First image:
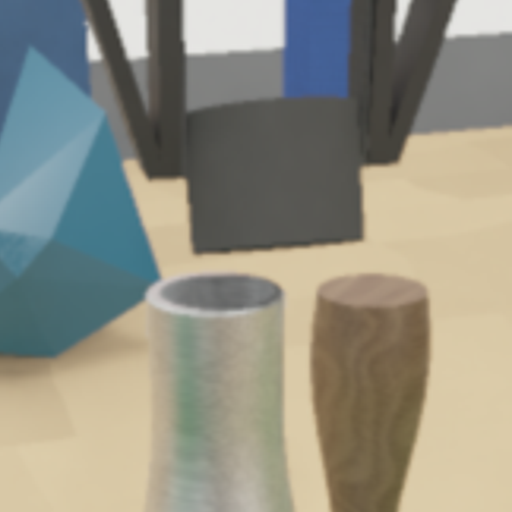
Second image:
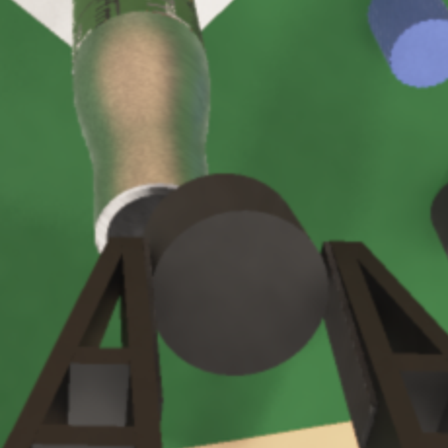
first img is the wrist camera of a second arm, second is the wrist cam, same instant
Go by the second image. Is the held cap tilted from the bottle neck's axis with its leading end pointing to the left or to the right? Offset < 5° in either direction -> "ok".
ok
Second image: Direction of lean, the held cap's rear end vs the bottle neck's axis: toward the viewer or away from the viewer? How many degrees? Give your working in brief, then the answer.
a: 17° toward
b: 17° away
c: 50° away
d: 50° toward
If it were straight, the held cap would be seen about 38° from end-on
It's seen about 21° from end-on
Its rear end leans 38 - 21 = 17° toward the viewer, so its leading end points away from the viewer
Final answer: a
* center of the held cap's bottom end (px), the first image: (278, 248)
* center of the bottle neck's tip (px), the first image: (215, 291)
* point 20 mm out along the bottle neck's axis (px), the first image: (213, 134)
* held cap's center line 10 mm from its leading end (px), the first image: (273, 169)
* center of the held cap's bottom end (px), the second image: (220, 249)
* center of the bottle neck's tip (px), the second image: (156, 236)
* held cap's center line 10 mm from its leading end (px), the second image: (230, 274)
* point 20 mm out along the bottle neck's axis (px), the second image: (166, 326)
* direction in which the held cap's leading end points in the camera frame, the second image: [0.01, -0.34, 0.94]
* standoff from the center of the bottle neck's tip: 4.7 mm
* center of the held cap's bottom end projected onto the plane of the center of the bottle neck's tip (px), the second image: (216, 229)
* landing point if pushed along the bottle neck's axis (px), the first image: (278, 283)
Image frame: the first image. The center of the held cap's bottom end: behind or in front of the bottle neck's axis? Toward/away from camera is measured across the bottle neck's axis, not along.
behind
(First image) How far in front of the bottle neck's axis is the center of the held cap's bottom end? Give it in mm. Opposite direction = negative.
-3.3
